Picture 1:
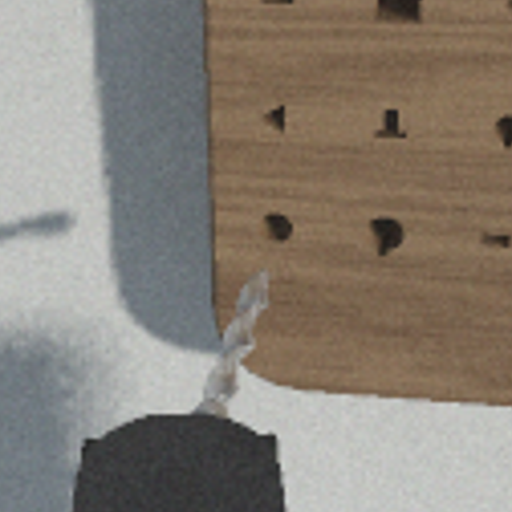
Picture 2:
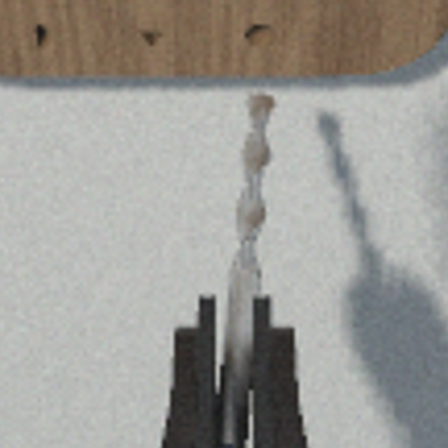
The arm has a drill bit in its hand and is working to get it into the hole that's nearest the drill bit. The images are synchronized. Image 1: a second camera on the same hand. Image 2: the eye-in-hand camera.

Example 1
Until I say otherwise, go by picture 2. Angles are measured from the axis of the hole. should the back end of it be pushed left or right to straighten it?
right

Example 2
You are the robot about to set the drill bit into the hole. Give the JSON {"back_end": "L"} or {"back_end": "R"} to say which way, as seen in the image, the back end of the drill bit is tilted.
{"back_end": "L"}

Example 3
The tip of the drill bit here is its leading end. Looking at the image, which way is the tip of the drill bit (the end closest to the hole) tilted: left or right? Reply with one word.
right

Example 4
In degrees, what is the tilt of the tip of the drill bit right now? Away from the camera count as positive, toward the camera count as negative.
-2.5°

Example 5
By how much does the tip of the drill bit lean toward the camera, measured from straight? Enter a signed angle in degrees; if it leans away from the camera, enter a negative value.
2.5°

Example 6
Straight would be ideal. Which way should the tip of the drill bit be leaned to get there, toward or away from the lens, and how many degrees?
Away from the lens, 2.5°
